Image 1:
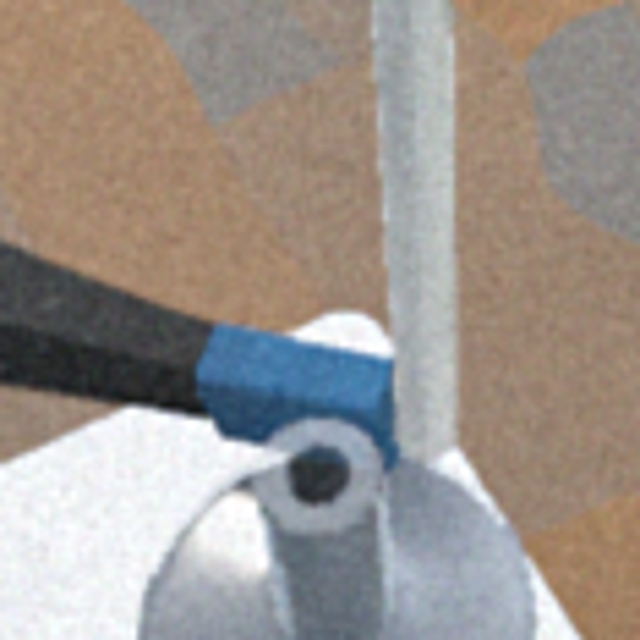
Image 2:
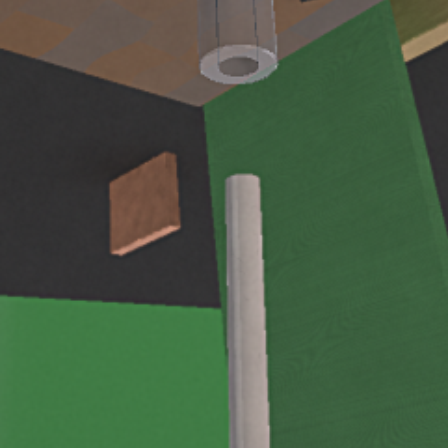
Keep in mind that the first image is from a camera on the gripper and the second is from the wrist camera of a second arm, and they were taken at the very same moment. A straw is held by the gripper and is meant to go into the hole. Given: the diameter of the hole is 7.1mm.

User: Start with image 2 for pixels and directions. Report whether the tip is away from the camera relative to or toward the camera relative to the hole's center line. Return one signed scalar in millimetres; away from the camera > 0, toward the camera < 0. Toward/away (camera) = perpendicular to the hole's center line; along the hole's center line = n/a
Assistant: 12.6
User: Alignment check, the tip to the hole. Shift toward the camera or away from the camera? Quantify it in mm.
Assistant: Toward, 12.6 mm
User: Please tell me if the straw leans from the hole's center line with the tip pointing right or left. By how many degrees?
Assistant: Right, 1°
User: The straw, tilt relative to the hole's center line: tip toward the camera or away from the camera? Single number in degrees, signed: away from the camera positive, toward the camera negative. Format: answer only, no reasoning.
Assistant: -1
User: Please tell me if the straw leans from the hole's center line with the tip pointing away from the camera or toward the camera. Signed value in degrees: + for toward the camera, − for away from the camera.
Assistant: 1
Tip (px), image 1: [427, 434]
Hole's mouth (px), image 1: [318, 475]
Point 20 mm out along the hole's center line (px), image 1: [305, 381]
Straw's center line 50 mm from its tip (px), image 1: [417, 153]
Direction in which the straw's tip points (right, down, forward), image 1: [-0.04, 0.60, 0.80]
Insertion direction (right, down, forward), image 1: [-0.03, 0.62, 0.79]
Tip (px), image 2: [242, 180]
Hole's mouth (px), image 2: [238, 66]
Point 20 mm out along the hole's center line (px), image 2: [243, 176]
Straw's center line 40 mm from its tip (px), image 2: [249, 436]
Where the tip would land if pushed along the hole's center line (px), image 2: [238, 99]
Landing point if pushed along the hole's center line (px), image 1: [431, 507]
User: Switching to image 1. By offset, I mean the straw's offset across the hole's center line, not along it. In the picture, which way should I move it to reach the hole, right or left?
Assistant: left
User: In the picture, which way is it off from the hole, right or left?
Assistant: right
